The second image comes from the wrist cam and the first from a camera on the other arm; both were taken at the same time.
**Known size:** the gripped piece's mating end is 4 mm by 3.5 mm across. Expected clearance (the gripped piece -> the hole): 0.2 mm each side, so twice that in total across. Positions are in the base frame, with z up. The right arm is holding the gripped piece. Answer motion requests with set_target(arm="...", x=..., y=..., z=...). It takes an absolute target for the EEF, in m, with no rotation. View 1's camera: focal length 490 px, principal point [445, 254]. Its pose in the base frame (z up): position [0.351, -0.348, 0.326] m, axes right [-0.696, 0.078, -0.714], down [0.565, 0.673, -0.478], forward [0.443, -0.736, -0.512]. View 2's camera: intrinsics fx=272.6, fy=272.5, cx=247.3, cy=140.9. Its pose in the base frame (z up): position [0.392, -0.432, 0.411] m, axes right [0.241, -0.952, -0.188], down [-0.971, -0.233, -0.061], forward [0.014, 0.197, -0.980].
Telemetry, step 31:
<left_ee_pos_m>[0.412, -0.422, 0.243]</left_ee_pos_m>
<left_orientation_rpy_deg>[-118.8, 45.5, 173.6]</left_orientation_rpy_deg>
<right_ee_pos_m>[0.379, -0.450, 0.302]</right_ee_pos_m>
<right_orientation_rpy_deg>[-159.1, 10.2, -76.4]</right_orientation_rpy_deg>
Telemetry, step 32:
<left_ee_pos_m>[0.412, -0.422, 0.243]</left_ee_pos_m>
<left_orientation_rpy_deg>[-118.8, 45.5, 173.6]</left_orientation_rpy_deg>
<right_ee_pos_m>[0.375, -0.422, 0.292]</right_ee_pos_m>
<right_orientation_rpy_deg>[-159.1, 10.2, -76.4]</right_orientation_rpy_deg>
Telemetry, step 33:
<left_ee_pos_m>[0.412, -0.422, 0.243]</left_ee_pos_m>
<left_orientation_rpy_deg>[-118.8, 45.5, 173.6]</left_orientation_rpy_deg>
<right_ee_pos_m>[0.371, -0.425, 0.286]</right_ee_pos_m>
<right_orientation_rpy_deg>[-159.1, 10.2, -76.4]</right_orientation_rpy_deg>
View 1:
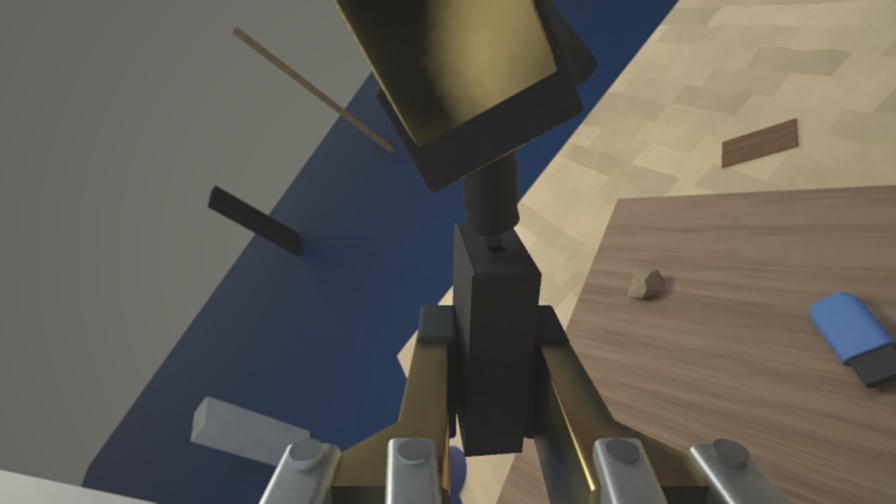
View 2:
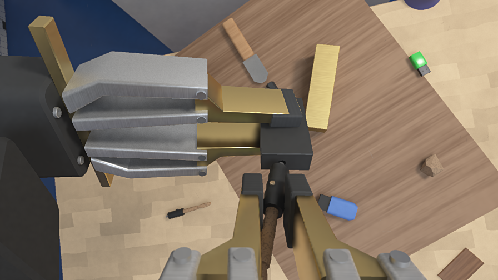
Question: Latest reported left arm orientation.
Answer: [-118.8, 45.5, 173.6]
